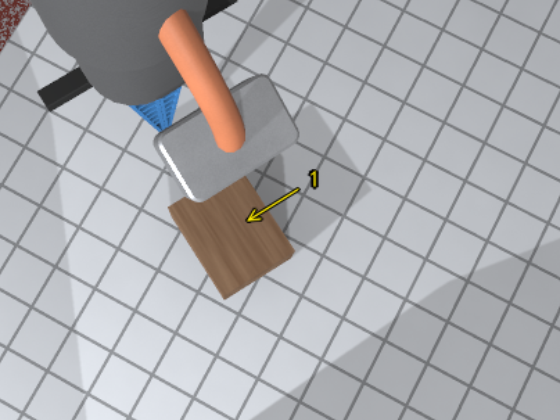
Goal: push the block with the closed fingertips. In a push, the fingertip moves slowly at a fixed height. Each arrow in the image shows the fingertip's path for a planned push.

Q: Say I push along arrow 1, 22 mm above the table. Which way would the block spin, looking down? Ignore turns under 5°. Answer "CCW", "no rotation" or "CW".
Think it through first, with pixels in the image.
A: The push goes from [298, 189] to [248, 220].
In the image, it goes mostly left.
The center of mass is at [230, 233].
The push's line passes through the center of mass.
Pushing left, through the center of mass, slides it with almost no turn.
Answer: no rotation
